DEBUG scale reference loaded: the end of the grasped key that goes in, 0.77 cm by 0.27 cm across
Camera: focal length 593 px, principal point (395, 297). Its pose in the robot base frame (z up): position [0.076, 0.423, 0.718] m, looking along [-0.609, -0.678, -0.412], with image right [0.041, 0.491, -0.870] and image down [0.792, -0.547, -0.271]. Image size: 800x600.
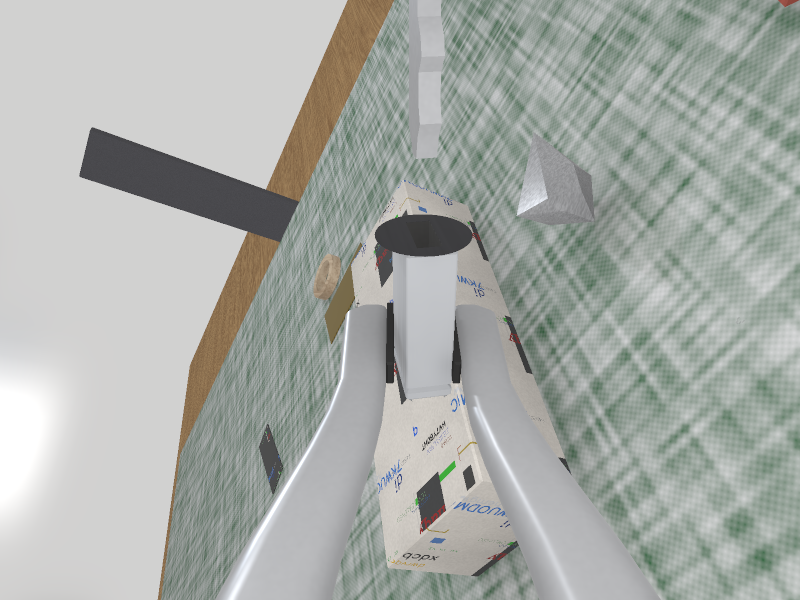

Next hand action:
It's lined up and straight, so guide it straight in.
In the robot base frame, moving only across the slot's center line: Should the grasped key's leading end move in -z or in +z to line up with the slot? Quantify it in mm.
0.0 mm
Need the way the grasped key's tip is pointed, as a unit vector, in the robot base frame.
[0.36, -0.81, -0.46]
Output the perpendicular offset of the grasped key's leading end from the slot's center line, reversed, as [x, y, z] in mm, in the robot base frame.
[0.0, 0.0, 0.0]
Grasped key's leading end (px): (424, 155)
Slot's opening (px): (423, 234)
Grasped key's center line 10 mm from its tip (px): (425, 74)
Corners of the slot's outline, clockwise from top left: (405, 222), (429, 221), (442, 246), (417, 248)
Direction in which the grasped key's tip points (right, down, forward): [0.01, 0.85, 0.52]
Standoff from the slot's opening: 11.3 mm
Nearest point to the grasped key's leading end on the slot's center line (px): (424, 155)
